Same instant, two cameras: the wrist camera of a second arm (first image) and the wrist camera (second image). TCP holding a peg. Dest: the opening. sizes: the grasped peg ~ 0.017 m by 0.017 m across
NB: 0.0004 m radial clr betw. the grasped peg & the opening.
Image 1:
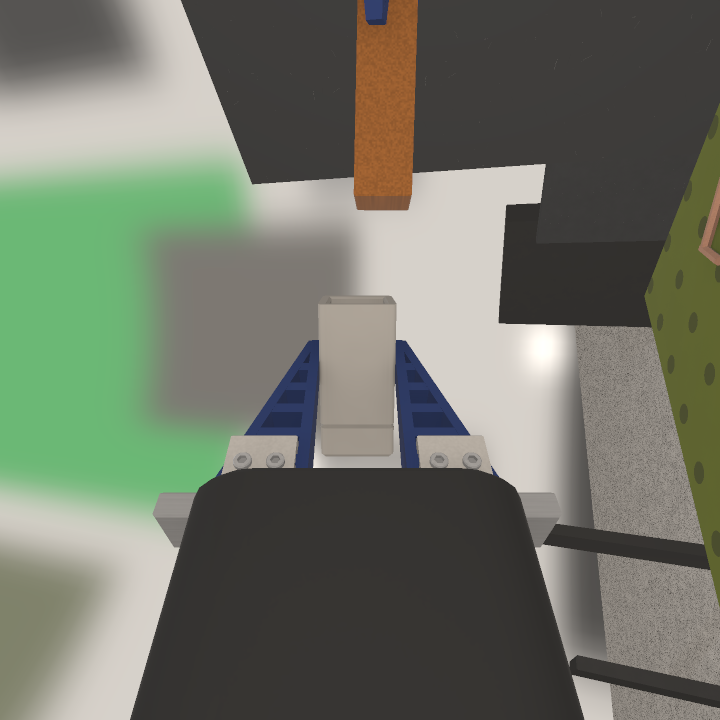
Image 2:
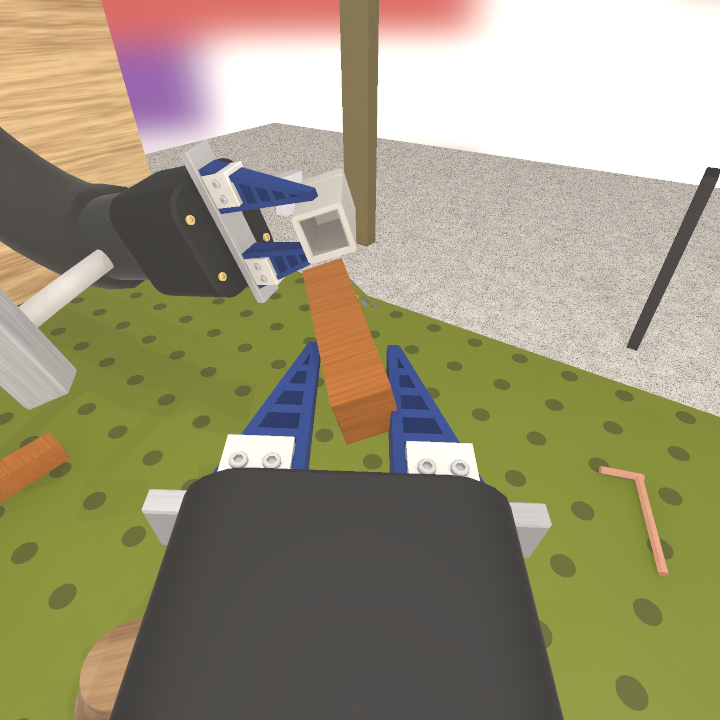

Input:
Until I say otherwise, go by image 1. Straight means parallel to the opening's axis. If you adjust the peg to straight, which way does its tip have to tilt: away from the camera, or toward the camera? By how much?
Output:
Away from the camera, 10 degrees
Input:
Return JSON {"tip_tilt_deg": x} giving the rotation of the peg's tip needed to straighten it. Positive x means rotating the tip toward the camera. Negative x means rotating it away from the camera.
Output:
{"tip_tilt_deg": -10}
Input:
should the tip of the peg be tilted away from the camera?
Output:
yes
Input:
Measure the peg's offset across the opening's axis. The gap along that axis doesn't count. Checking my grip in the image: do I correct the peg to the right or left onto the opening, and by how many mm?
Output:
Left, 7.9 mm
